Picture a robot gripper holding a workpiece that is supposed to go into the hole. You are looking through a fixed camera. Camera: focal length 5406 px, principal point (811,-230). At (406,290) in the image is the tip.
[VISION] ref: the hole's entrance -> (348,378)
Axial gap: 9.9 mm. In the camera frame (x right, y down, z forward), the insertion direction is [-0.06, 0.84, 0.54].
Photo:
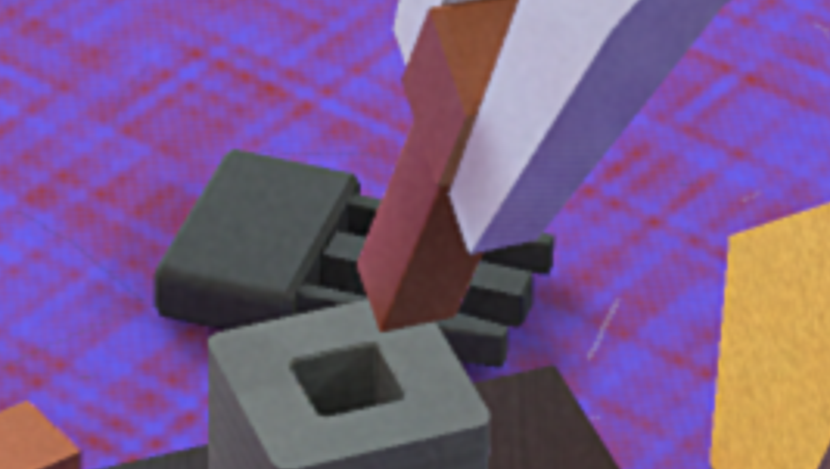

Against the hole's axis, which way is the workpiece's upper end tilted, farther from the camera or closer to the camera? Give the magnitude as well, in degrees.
closer, 26°
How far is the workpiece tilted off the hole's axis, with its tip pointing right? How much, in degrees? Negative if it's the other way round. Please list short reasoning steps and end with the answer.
Tip at (406,290)
30 mm back along its center line: (461,158)
If it were straight, that would be at (411,52)
The difference has a component of 50.6 px right
At about 10.12 px/mm, that's 50.6 / 10.12 = 5.0 mm
Its upper end leans asin(5.0 / 30) = 10° that way, so its tip points left
Answer: -10
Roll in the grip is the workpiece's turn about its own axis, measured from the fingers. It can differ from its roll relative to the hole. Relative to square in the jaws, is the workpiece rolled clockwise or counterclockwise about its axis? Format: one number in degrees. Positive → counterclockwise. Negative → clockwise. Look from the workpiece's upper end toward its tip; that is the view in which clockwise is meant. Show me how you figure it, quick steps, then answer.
Across its tip, its midline runs from (367,298) to (444,281)
Square in the fingers, that would run from (367,298) to (444,281)
So it's rolled about 0°
Answer: 0
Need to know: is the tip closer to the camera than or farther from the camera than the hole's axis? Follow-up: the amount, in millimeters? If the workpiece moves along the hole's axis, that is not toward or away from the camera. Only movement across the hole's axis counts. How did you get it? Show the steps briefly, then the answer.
Tip at (406,290), hole at (348,378)
Gap along the axis ≈ 9.9 mm
Pushed straight in, it lands at (404,365)
Its miss has a component of 14.0 px farther from the camera
Scale that way ≈ 6.1 px/mm
Offset = 14.0 / 6.1 = 2.3 mm
Answer: farther, 2.3 mm
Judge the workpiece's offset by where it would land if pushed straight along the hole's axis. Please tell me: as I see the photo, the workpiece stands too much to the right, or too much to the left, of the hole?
Too much to the right
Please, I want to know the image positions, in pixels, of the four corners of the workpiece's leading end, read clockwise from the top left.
(355,261), (432,245), (457,318), (379,335)
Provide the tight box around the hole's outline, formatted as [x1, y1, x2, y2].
[288, 341, 408, 416]
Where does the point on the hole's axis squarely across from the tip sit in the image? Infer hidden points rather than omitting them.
(349,303)
